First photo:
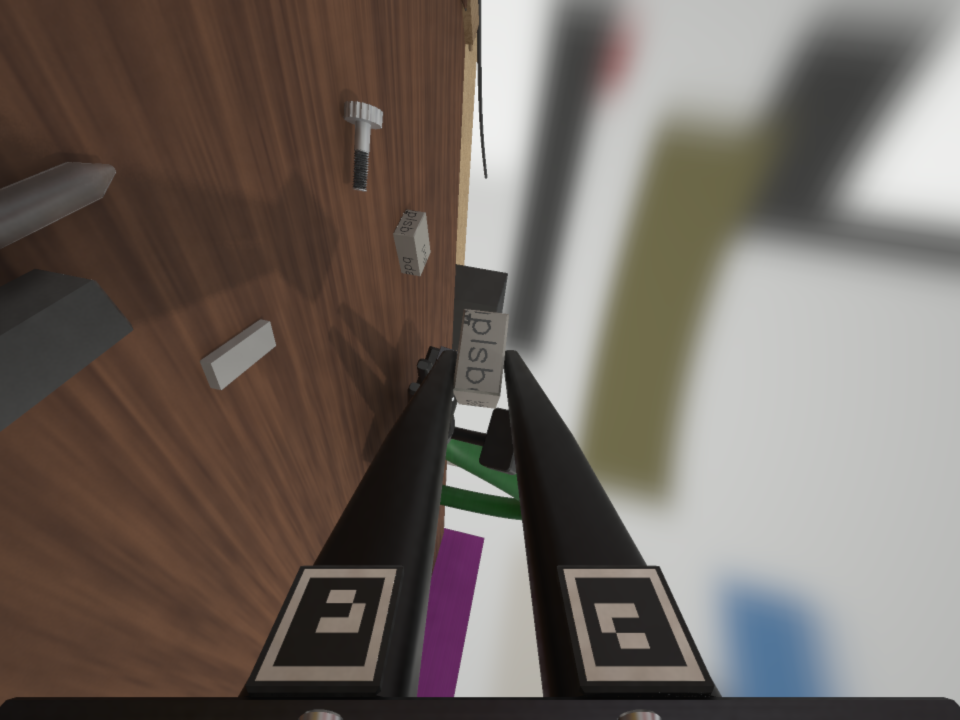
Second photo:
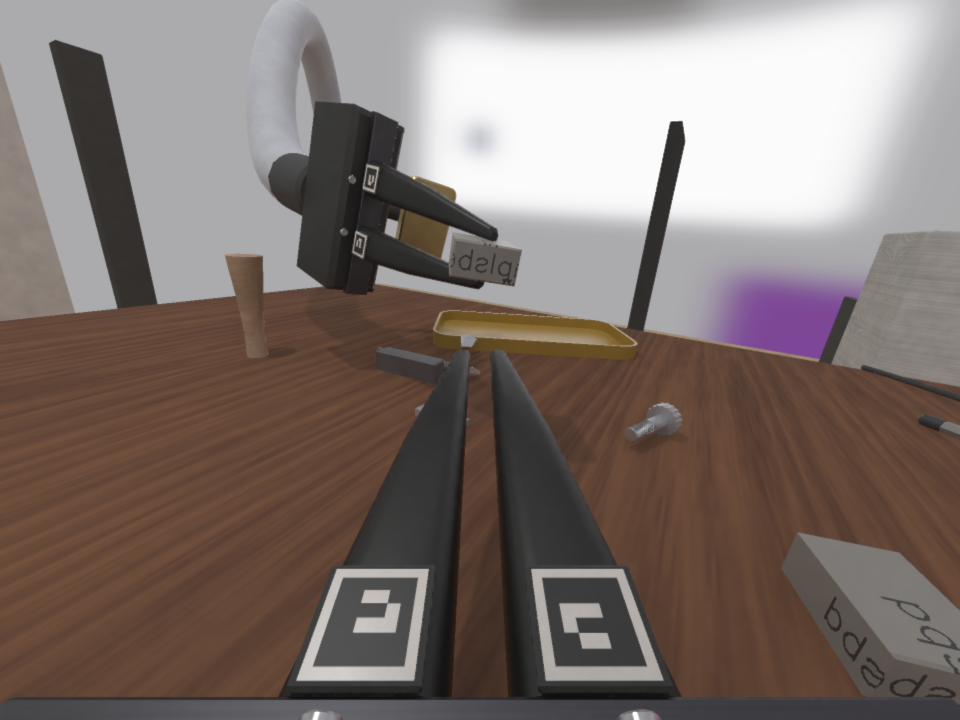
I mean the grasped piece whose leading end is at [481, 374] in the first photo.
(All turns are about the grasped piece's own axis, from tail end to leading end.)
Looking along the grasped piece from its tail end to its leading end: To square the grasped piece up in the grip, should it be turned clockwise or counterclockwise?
Counterclockwise

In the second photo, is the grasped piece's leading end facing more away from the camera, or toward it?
Toward

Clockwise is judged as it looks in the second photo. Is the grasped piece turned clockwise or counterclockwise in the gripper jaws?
Counterclockwise

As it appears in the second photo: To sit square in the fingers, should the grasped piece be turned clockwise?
Yes

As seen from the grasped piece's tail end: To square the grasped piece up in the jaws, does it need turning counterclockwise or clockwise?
Counterclockwise

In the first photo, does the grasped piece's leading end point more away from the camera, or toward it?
Away
